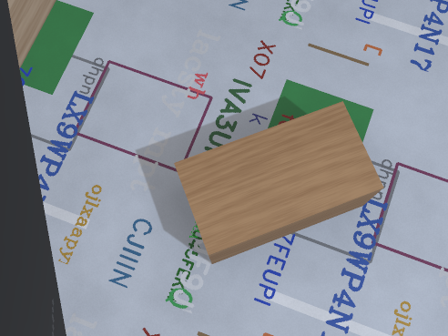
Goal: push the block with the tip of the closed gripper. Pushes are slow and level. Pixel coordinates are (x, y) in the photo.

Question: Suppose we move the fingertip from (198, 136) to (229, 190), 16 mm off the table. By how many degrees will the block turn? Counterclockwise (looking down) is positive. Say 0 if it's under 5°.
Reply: 22

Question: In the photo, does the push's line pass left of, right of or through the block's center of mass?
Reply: Left of it

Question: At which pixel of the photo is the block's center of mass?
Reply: (274, 185)

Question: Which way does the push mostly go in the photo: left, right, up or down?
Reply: down
